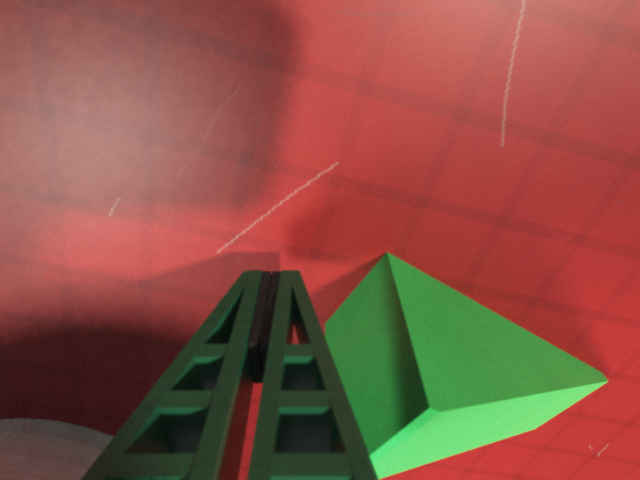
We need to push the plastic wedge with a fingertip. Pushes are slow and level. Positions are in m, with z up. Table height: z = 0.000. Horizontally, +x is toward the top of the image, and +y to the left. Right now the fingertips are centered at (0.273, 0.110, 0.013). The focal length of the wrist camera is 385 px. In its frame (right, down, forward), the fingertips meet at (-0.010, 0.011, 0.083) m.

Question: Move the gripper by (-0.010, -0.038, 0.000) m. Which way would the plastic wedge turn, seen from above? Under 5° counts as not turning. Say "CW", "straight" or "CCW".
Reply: CW
